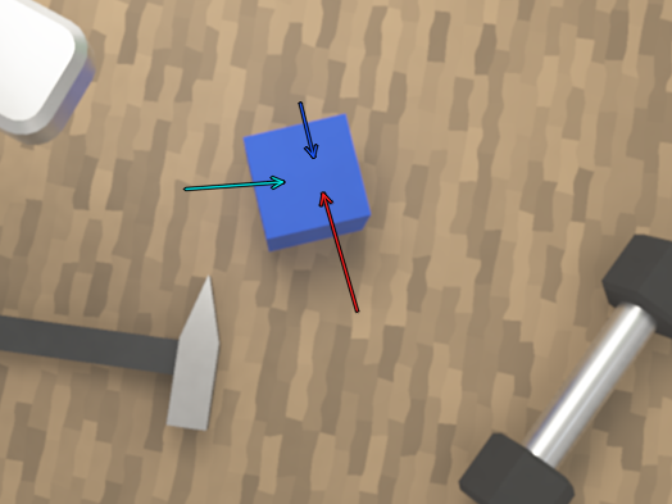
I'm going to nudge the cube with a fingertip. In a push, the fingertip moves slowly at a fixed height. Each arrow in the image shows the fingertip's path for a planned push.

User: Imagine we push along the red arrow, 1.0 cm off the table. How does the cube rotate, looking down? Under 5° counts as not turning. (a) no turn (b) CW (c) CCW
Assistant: c
